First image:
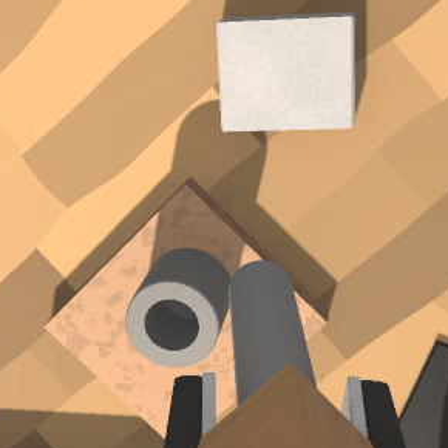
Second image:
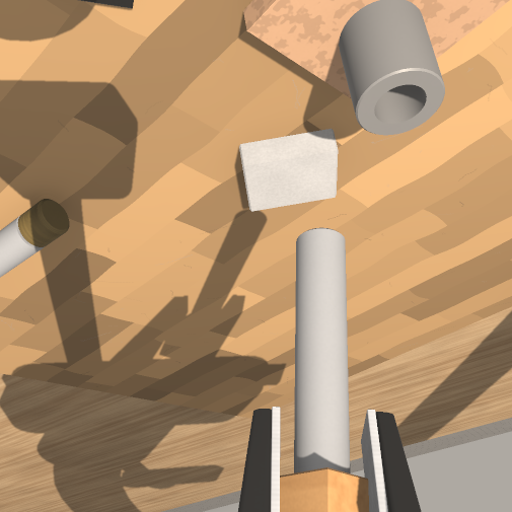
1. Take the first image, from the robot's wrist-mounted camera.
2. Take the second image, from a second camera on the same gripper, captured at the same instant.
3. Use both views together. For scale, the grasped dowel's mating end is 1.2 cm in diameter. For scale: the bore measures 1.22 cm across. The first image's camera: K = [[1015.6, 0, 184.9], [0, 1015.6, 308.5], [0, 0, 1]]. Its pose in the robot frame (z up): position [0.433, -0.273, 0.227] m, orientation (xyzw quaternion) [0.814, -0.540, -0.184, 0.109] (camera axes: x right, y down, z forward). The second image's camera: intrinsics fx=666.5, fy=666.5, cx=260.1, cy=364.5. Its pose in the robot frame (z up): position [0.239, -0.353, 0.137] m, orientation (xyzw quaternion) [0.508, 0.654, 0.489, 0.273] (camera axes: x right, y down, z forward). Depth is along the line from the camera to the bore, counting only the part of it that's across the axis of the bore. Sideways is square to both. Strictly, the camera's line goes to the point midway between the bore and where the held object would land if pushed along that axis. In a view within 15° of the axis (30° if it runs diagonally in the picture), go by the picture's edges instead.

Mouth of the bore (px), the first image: [171, 325]
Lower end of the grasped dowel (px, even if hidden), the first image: [260, 289]
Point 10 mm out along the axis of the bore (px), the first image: [162, 344]
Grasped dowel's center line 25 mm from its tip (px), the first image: [268, 343]
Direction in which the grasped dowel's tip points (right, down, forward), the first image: [0.01, -0.37, 0.93]
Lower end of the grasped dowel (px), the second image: [320, 239]
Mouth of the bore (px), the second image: [400, 104]
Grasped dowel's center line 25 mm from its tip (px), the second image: [321, 333]
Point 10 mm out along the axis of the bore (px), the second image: [409, 138]
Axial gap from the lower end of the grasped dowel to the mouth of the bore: 21.9 mm
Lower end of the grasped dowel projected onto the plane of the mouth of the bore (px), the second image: [305, 167]
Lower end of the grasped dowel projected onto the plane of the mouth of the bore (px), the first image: [272, 251]

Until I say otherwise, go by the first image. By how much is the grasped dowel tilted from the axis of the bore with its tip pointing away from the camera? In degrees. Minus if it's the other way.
4

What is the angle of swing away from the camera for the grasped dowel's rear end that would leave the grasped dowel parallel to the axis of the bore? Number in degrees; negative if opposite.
4

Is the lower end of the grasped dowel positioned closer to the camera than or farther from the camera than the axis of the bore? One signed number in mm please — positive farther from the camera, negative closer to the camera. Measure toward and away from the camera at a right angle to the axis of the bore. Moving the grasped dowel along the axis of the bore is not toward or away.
-24.7

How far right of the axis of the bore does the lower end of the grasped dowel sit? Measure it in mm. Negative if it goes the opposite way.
13.7

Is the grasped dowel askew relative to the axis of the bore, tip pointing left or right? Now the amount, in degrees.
9° left

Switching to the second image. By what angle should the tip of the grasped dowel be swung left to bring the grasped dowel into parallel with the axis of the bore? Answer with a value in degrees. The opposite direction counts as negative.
10

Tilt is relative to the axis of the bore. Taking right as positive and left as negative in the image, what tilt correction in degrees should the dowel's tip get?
-10°

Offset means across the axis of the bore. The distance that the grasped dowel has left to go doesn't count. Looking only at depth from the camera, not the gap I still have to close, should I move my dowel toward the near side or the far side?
Toward the near side.

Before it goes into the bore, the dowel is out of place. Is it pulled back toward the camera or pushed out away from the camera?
Pushed out
